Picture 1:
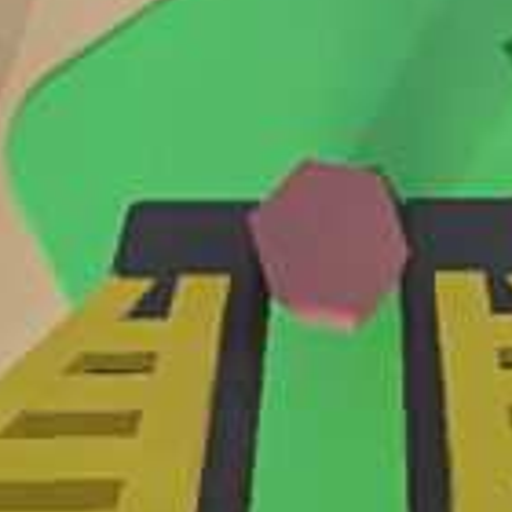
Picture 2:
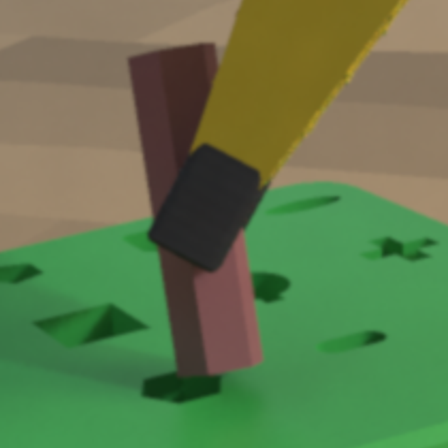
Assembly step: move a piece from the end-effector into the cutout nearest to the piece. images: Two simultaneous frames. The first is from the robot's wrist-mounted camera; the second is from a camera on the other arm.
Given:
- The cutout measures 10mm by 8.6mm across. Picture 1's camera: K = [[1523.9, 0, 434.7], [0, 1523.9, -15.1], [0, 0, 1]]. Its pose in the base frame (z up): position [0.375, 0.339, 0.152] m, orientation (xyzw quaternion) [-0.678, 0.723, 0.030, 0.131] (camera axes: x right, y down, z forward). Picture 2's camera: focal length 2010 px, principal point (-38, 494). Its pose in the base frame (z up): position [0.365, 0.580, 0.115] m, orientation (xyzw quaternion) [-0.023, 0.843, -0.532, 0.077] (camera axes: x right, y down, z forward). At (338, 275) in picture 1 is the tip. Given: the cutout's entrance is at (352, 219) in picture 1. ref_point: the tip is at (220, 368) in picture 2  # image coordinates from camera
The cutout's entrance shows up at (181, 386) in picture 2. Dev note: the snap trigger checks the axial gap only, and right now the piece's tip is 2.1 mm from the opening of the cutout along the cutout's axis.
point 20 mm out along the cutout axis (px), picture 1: (271, 223)
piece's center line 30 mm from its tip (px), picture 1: (329, 241)
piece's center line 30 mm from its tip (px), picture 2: (177, 91)
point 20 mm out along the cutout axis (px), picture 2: (169, 211)
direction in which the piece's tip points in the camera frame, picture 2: [0.17, 0.98, 0.14]
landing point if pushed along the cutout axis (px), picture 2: (221, 386)
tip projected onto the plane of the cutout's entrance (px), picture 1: (346, 273)

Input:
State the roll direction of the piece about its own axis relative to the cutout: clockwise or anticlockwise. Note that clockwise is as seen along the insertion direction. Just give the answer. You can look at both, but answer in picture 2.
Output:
clockwise

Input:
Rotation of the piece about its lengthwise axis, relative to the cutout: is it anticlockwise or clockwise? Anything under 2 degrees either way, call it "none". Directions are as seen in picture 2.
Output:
clockwise

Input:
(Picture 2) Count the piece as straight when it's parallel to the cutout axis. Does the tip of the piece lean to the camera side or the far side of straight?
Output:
It leans to the camera side, by 16°.

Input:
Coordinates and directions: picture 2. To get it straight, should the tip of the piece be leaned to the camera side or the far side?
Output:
Lean it 16° to the far side.

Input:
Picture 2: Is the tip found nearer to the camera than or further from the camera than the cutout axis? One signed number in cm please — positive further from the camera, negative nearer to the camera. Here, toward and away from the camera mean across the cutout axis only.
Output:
-0.1

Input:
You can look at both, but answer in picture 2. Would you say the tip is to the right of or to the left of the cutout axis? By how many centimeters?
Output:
right, 0.4 cm

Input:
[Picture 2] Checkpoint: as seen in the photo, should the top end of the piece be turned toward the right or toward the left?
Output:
right

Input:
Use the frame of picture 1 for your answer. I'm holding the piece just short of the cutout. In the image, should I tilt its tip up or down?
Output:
Up

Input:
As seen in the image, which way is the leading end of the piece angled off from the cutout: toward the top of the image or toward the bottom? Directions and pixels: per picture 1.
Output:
bottom
